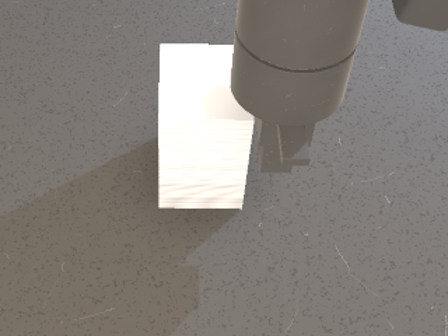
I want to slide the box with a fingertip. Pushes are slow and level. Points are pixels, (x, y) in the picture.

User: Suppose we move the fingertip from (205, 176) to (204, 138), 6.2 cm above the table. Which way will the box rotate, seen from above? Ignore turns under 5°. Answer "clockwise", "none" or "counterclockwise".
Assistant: none
